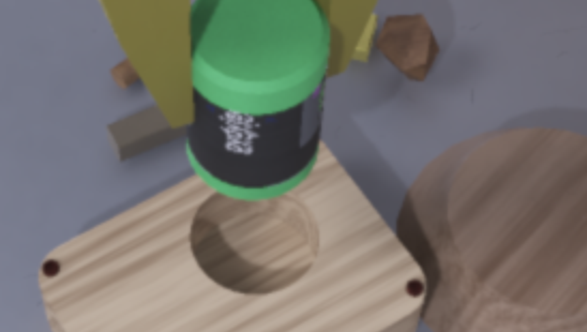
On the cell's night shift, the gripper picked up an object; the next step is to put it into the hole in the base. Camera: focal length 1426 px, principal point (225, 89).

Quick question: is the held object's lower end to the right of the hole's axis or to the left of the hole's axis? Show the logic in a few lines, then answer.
Bottom at (252, 146), hole at (254, 236)
Gap along the axis ≈ 44.9 mm
Pushed straight in, it lands at (250, 227)
Its miss has a component of 4.6 px to the left
Scale that way ≈ 3.37 px/mm
Offset = 4.6 / 3.37 = 1.4 mm
=> Left

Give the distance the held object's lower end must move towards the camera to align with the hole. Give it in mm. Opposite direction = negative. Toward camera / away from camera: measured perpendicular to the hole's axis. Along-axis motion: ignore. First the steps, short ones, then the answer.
Bottom at (252, 146), hole at (254, 236)
Gap along the axis ≈ 44.9 mm
Pushed straight in, it lands at (250, 227)
Its miss has a component of 8.7 px further from the camera
Scale that way ≈ 2.96 px/mm
Offset = 8.7 / 2.96 = 2.9 mm
=> 2.9
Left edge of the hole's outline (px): (189, 233)
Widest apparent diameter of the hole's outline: 130 px
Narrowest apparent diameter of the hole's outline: 114 px
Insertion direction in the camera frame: [0.00, 0.57, 0.82]
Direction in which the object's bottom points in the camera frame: [0.00, 0.57, 0.82]
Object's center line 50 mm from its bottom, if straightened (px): (256, 36)
